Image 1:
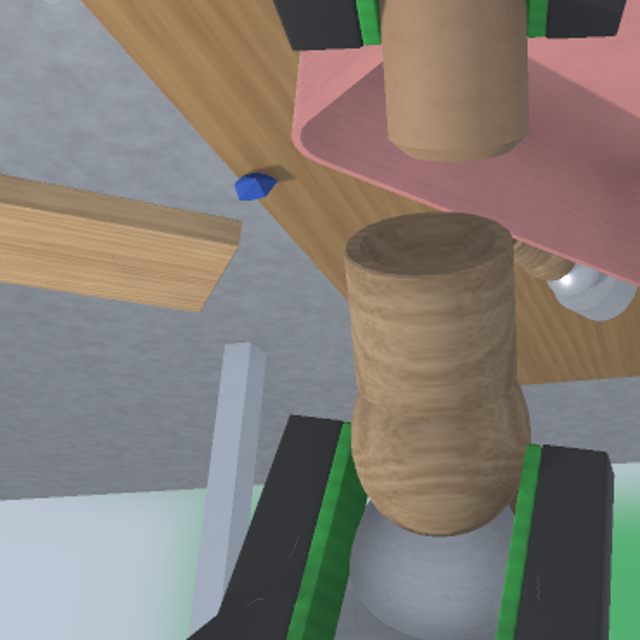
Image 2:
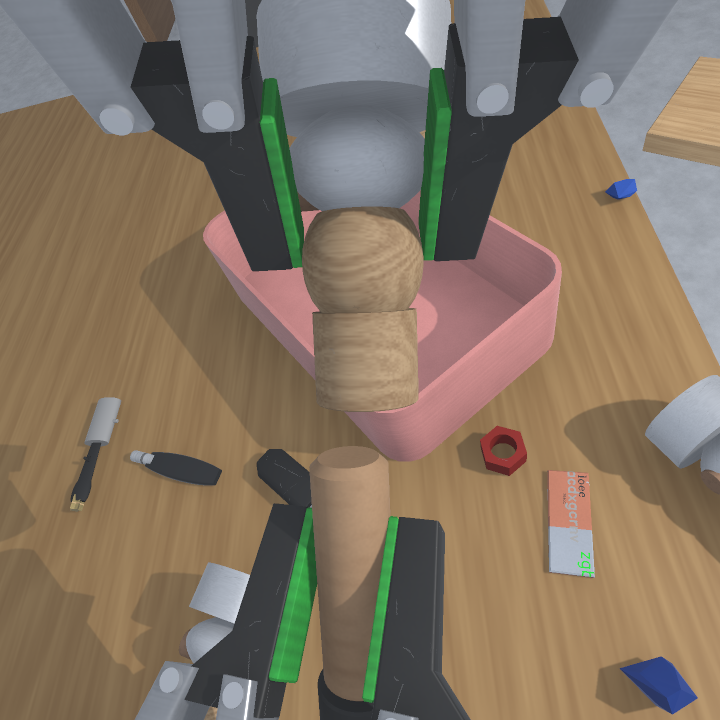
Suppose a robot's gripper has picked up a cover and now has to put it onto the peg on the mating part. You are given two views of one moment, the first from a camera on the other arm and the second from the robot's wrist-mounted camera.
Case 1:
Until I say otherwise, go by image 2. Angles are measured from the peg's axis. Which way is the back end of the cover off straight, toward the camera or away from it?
Away from the camera, by 2.8°.
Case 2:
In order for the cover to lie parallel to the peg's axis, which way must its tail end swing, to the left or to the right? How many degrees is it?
Left, 0.7°
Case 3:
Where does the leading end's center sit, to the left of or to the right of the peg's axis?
Right
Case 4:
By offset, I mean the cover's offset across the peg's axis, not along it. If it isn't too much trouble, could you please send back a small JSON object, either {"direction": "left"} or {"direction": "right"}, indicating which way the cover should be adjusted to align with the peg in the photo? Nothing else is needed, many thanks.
{"direction": "left"}
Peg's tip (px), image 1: (459, 147)
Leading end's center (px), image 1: (428, 240)
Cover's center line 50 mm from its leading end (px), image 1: (448, 547)
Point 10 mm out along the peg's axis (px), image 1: (463, 222)
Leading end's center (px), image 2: (367, 400)
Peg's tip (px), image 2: (348, 456)
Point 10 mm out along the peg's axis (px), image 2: (345, 414)
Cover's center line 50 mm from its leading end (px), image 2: (359, 165)
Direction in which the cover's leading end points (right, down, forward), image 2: [0.04, 0.99, 0.13]
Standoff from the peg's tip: 12.9 mm
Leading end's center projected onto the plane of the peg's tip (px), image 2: (370, 455)
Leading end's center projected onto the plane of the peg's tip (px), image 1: (422, 146)
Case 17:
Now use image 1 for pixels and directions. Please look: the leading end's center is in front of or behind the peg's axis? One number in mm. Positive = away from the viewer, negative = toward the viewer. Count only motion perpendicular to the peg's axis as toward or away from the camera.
1.5
